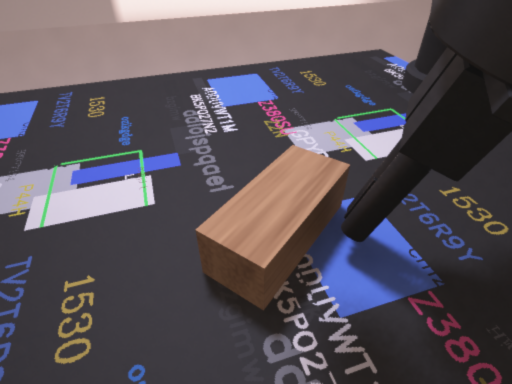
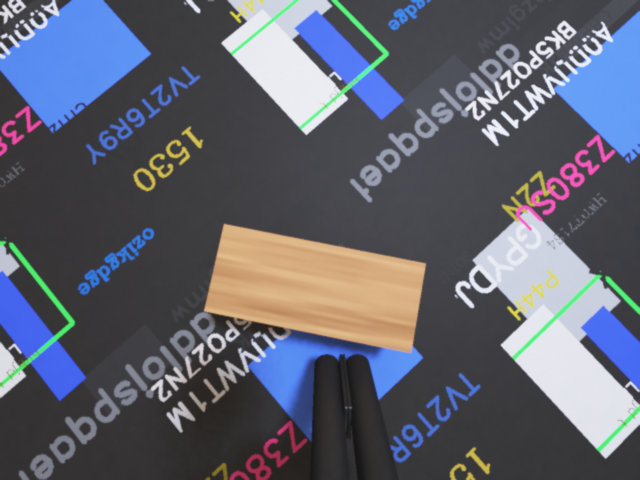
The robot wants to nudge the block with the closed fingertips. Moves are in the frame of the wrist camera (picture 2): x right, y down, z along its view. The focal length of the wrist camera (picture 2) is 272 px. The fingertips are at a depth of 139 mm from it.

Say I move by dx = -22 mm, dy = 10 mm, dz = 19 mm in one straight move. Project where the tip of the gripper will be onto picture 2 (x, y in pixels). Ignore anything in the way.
(301, 369)

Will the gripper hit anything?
Yes.
